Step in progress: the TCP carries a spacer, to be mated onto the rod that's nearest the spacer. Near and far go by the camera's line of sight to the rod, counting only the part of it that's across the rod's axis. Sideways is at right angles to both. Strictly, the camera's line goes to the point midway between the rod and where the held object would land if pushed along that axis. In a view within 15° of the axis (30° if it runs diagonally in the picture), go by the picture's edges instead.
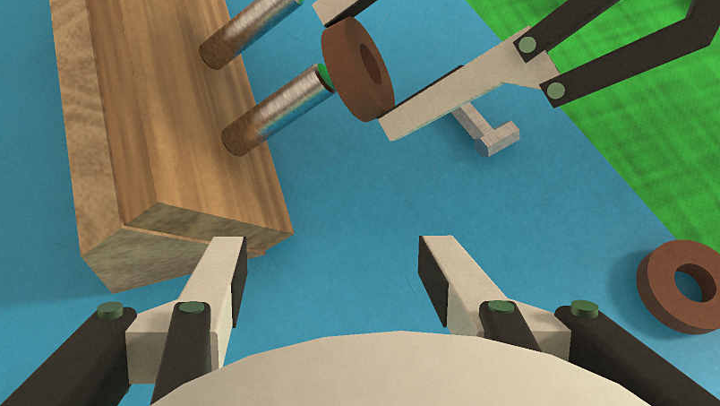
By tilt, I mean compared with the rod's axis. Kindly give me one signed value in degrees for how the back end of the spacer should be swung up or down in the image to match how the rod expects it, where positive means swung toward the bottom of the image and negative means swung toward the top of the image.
-9°

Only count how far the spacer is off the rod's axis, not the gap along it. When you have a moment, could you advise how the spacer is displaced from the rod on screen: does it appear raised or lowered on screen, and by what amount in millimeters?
Lowered, 4 mm
